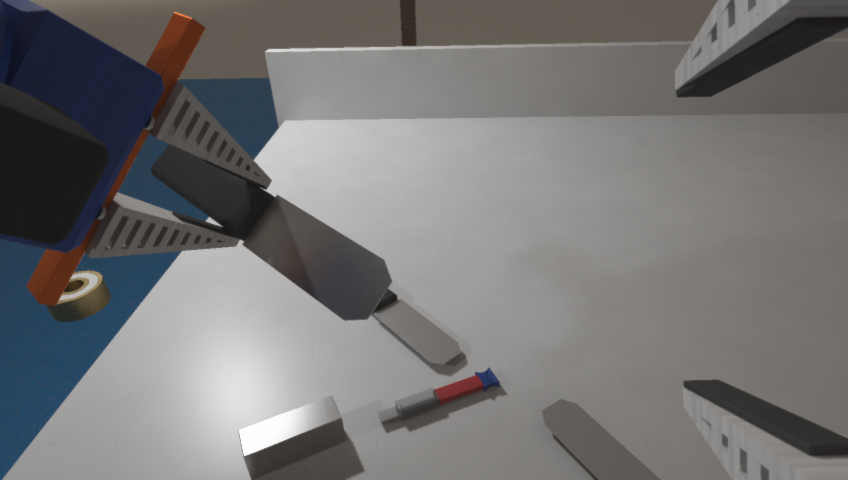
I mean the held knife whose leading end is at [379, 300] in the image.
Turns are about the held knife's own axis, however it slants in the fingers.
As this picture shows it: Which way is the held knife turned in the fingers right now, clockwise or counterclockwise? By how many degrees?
clockwise, 8.4 deg

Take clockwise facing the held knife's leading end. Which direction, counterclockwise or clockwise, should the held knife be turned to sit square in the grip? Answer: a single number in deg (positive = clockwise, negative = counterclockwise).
-8.4

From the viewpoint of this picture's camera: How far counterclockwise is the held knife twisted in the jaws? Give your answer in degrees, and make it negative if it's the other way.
-8.4

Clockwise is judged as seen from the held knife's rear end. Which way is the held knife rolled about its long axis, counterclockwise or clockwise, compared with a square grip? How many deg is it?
counterclockwise, 8.4 deg
